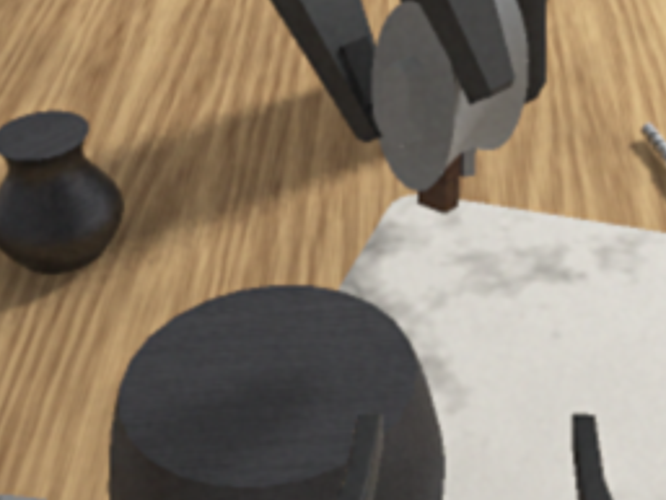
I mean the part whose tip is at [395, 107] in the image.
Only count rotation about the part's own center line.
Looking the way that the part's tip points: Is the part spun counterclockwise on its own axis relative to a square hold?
Yes

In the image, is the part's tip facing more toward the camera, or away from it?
Toward

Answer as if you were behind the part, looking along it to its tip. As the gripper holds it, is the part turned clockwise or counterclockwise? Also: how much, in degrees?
Counterclockwise, 31.3°
